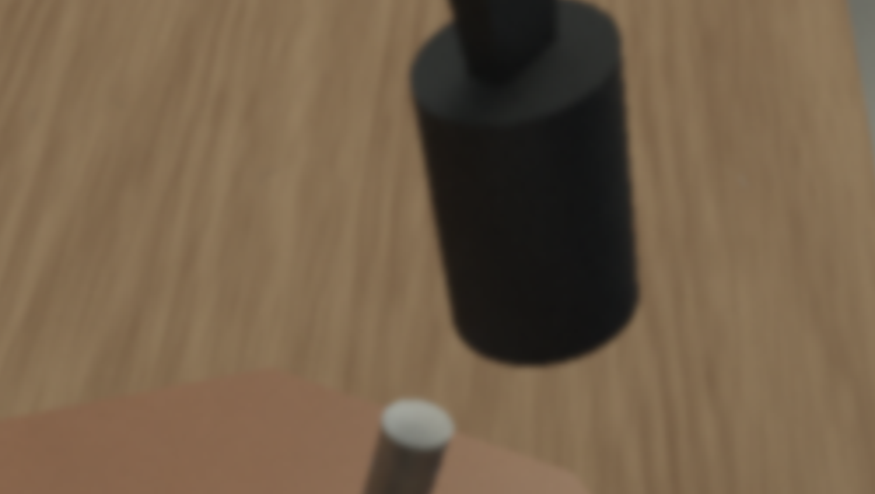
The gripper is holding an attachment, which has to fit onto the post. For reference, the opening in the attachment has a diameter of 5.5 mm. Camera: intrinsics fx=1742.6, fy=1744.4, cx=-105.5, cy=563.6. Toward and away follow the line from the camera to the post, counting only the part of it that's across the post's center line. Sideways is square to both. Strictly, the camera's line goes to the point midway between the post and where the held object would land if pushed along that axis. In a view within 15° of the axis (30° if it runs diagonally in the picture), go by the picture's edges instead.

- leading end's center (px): x=544, y=306
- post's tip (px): x=417, y=423
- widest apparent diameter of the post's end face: 71 px
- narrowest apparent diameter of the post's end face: 45 px
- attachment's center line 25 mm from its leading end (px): x=507, y=16
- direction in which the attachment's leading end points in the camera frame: [0.35, 0.61, 0.71]
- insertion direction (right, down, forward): [0.01, 0.67, 0.74]
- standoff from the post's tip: 7.4 mm
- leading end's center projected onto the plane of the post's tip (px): x=517, y=383
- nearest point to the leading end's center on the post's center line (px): x=440, y=346

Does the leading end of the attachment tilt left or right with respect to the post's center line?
right

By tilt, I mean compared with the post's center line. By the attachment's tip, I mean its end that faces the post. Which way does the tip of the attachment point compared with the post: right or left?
Right

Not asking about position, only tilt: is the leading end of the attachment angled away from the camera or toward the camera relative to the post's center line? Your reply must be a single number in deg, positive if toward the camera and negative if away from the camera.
-9.5

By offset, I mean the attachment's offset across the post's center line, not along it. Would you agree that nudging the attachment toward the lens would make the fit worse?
No

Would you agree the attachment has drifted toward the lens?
No
